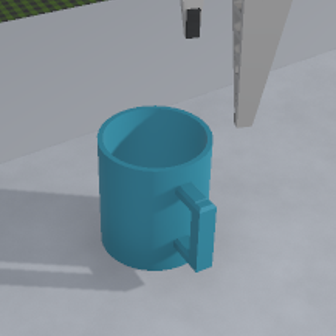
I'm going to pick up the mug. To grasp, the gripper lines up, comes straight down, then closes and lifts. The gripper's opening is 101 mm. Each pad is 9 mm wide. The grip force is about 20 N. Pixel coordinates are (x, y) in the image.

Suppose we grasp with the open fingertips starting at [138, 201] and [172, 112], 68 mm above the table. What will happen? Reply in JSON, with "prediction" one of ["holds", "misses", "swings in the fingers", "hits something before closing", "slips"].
{"prediction": "holds"}
